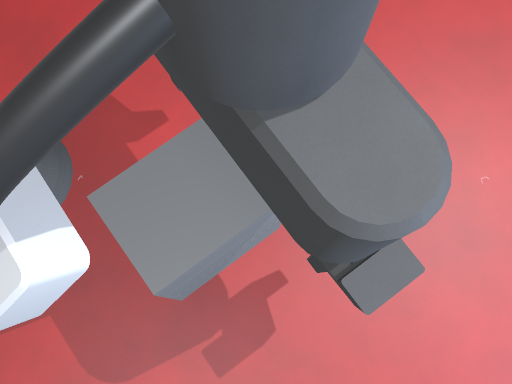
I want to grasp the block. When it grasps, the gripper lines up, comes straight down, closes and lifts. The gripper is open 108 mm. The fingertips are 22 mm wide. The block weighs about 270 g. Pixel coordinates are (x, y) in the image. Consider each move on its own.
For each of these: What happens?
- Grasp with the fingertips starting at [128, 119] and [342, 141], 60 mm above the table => It slips out as the fingers close.
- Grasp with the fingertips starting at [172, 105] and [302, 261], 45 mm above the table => It's held firmly, and lifts cleanly.
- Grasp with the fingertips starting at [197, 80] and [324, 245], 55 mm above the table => It's held firmly, and lifts cleanly.
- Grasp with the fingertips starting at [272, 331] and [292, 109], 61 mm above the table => It slips out as the fingers close.
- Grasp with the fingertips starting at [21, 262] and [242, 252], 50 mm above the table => A finger hits the block on the way in.
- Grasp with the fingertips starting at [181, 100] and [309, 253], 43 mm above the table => It's held firmly, and lifts cleanly.
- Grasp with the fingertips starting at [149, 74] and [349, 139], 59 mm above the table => The fingers miss it, and close on air.
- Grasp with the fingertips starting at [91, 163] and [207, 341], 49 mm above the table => It's held firmly, and lifts cleanly.
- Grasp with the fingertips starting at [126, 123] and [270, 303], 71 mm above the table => It's held firmly, and lifts cleanly.
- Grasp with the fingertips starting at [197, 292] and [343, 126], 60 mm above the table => A finger hits the block on the way in.
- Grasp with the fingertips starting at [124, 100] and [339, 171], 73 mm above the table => It slips out as the fingers close.
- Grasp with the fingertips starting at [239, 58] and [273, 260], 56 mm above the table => It slips out as the fingers close.
